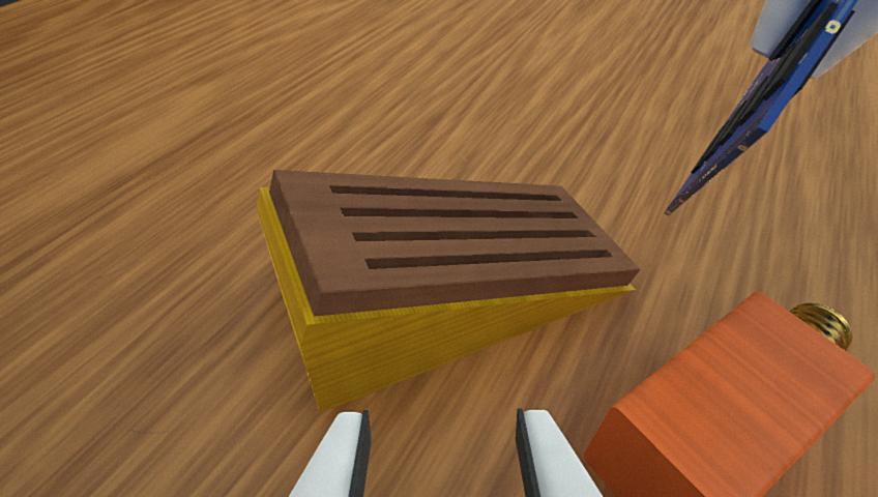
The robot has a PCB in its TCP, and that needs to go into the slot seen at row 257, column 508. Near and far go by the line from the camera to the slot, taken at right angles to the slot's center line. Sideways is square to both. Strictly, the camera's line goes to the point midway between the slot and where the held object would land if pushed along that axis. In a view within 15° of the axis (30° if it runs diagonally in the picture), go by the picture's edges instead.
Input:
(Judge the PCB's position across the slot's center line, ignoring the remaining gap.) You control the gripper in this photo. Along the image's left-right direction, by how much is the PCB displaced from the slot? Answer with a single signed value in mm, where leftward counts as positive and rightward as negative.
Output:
-28 mm

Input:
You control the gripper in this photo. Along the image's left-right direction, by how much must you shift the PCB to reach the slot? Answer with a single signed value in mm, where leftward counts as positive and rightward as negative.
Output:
+28 mm

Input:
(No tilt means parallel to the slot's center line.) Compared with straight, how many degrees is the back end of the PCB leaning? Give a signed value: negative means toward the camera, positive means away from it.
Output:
+32.1°

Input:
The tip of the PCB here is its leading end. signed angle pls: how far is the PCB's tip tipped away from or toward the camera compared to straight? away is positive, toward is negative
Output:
-32.1°

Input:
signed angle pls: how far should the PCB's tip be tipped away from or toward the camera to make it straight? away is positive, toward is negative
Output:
+32.1°
